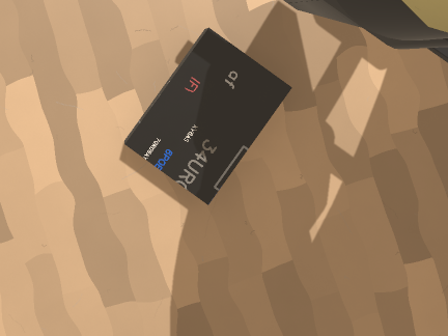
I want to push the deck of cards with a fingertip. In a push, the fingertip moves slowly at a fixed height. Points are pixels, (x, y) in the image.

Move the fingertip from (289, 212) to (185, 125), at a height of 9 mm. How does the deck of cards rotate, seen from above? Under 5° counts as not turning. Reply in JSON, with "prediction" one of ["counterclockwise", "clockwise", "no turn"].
{"prediction": "clockwise"}
